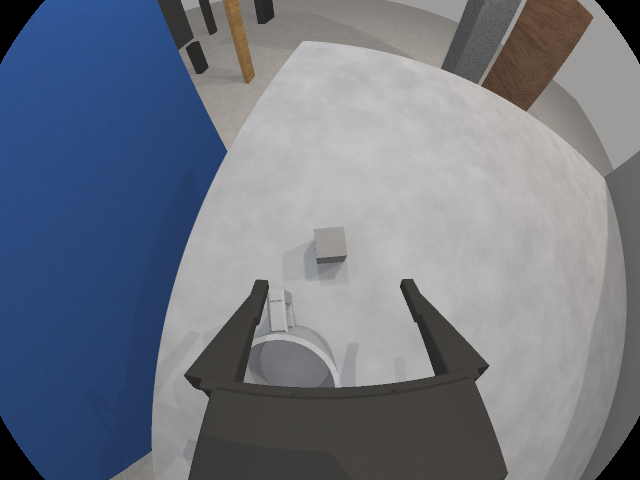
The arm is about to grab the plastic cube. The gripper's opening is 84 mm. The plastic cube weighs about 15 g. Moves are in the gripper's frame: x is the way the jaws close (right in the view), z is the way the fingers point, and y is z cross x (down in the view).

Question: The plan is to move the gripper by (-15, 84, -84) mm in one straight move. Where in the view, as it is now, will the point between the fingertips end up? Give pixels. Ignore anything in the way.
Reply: (312, 453)

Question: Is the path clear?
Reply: No

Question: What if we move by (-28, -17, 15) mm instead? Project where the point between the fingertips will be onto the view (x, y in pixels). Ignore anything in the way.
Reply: (291, 248)

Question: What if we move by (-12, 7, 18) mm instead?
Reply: (317, 276)

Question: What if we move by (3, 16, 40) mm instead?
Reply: (336, 269)

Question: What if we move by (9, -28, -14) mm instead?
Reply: (358, 259)

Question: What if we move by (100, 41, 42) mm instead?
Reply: (435, 286)

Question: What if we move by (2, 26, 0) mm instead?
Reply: (337, 313)
